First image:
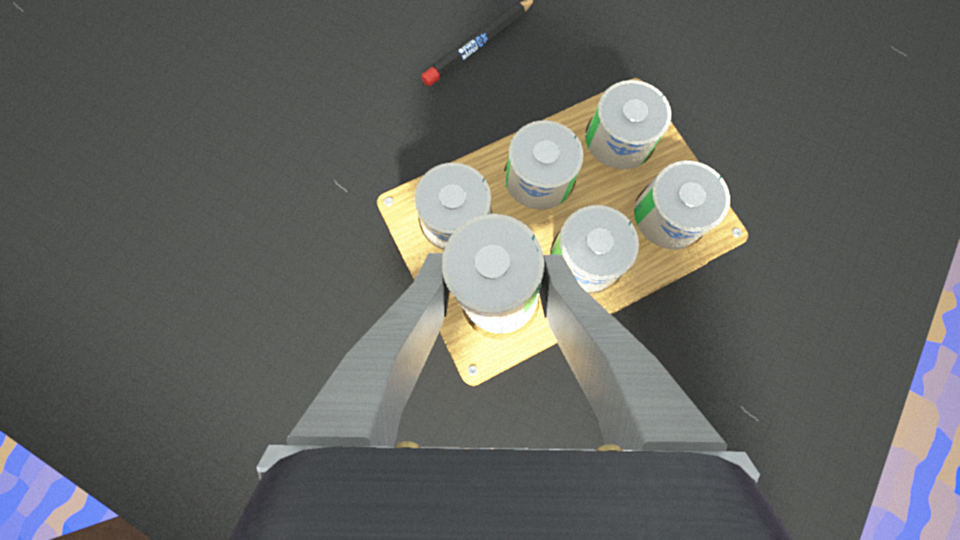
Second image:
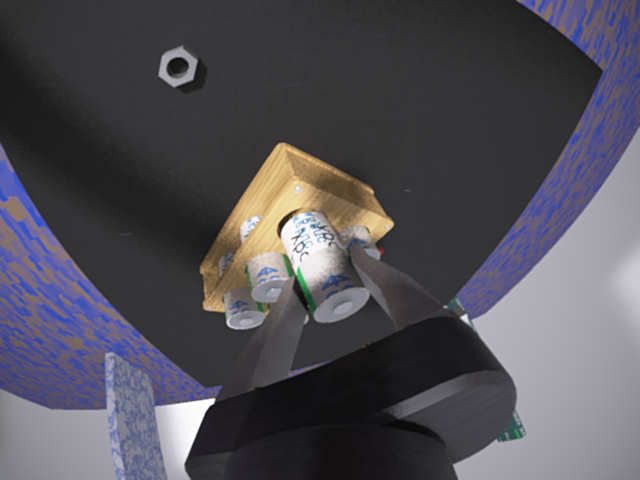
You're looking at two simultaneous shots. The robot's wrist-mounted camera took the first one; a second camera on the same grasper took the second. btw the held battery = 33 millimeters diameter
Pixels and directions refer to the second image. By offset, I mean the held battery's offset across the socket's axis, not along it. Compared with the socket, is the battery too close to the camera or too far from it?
Too far
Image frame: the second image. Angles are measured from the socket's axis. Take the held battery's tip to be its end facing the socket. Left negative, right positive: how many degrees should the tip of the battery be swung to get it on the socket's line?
4°
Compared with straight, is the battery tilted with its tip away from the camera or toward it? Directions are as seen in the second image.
It's tilted with its tip away from the camera.
